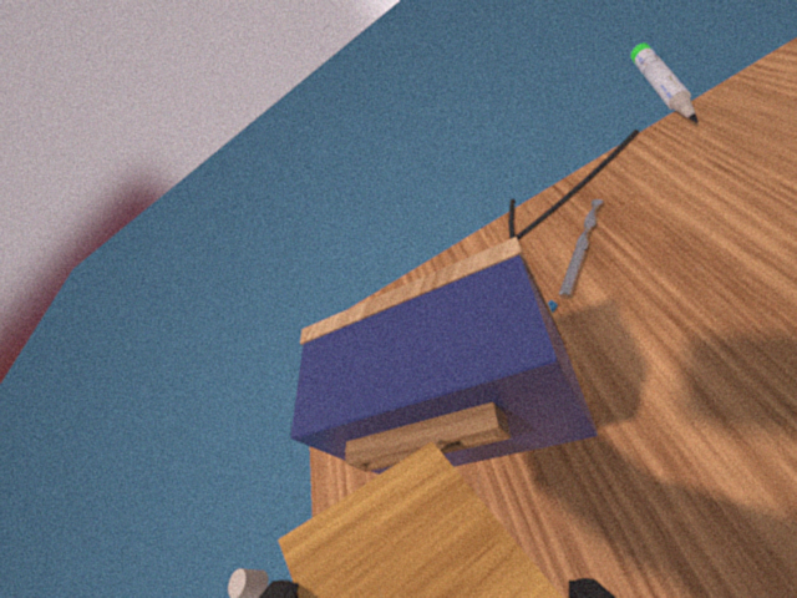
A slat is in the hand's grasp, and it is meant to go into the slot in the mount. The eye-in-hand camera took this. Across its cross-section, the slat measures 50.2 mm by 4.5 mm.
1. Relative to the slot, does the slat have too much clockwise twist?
Yes.
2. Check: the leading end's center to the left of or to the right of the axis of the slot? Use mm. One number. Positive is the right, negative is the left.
-19.9
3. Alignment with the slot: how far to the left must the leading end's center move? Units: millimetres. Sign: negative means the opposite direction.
-19.9
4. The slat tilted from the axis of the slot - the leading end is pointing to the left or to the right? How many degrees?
31 deg left
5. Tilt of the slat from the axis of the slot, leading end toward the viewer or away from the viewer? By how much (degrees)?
16 deg away
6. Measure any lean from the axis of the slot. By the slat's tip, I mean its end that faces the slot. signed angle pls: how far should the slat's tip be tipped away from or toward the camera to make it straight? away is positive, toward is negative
-16°
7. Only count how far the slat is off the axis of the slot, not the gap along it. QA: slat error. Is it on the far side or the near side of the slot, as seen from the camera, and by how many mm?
Near side, 14.6 mm
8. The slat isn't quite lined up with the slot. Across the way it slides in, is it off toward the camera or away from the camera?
toward
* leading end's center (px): [362, 489]
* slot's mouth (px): [424, 452]
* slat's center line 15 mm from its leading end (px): [390, 535]
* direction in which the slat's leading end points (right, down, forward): [-0.55, -0.46, 0.70]
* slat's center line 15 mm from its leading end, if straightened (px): [362, 550]
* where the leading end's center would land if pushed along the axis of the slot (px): [363, 439]
